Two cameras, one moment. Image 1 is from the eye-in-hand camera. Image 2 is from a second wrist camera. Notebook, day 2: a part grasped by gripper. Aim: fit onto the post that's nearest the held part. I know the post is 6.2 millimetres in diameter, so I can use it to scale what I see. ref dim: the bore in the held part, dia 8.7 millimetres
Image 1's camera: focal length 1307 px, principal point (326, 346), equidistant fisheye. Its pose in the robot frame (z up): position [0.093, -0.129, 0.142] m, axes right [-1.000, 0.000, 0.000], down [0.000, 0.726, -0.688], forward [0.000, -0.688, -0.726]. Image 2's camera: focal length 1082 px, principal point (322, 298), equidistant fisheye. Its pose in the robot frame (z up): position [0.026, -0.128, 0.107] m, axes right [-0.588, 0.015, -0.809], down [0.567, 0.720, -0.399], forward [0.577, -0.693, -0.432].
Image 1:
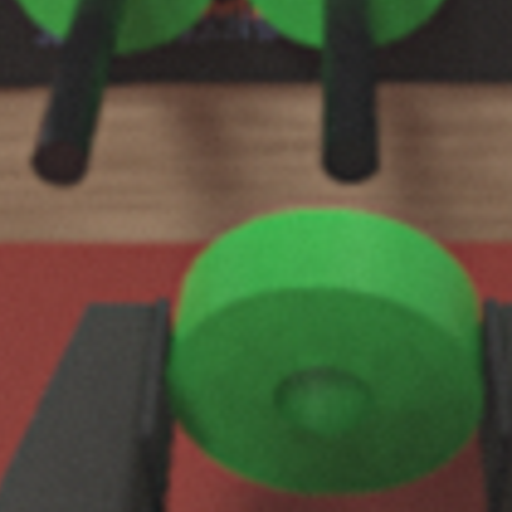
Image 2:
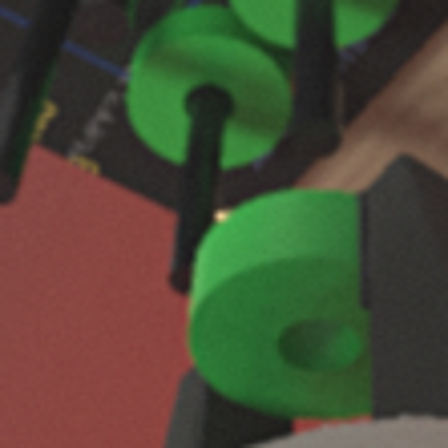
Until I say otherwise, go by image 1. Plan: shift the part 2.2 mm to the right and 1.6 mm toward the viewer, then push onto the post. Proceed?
No. Swing the part's tail end 3° to the right, pivoting on its leading end. Then make that move, and push it straight on.
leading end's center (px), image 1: (330, 320)
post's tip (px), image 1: (350, 162)
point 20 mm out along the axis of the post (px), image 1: (353, 301)
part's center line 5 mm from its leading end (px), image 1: (326, 361)
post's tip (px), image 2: (317, 140)
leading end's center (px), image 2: (320, 277)
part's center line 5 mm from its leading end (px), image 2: (319, 312)
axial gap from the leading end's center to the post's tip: 20.8 mm
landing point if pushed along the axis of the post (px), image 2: (317, 157)
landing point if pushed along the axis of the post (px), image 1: (329, 174)
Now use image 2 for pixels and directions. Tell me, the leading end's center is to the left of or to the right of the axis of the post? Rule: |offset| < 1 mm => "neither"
neither
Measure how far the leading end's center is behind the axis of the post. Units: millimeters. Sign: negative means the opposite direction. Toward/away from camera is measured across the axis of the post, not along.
2.7
